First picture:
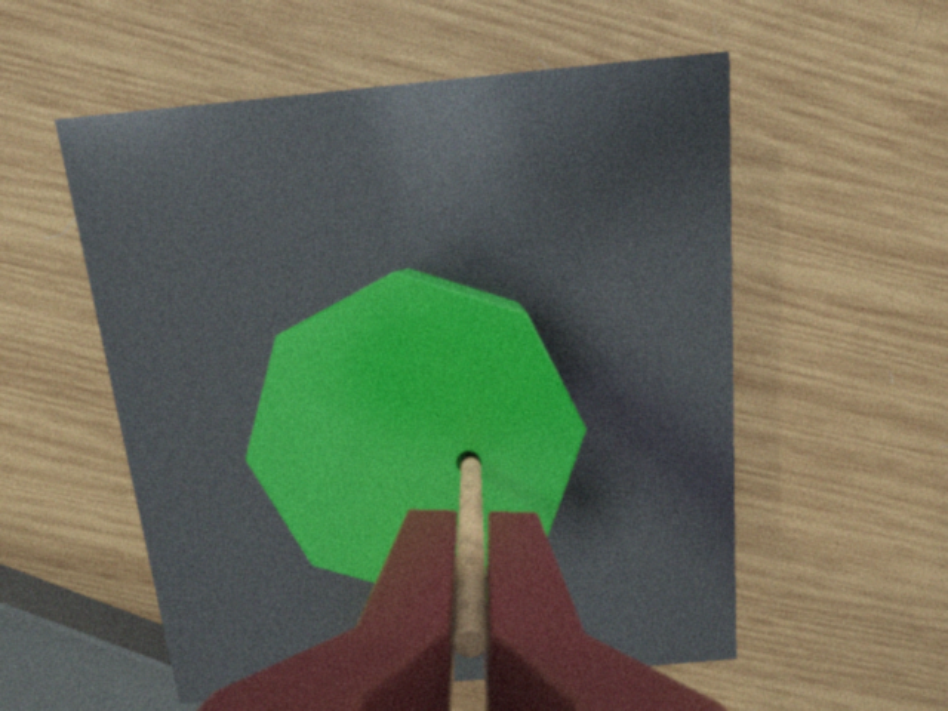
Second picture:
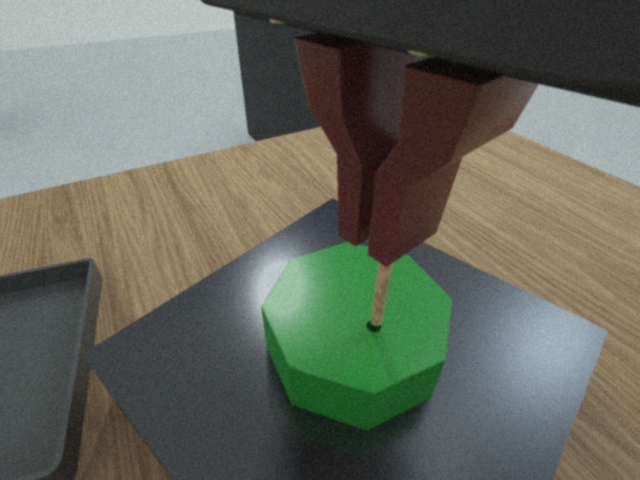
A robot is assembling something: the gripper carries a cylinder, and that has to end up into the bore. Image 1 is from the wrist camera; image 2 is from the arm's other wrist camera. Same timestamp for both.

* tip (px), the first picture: [471, 466]
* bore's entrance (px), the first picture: [468, 462]
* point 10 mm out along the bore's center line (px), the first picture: [467, 480]
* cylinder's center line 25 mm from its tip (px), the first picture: [470, 521]
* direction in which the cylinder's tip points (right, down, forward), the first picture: [0.00, -0.18, 0.98]
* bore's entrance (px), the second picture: [373, 326]
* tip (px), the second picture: [376, 321]
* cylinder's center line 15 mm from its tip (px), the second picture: [380, 293]
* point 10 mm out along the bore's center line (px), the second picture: [376, 308]
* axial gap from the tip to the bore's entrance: 3 mm
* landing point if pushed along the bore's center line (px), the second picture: [375, 326]
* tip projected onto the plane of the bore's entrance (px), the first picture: [471, 461]
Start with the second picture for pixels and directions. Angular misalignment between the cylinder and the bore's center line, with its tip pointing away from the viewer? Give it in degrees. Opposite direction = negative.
0
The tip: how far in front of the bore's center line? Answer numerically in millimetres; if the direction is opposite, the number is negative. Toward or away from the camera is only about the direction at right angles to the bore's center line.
0
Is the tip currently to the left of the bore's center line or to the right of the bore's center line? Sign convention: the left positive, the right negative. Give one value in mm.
-1
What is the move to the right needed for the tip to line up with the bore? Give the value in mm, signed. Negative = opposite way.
-1
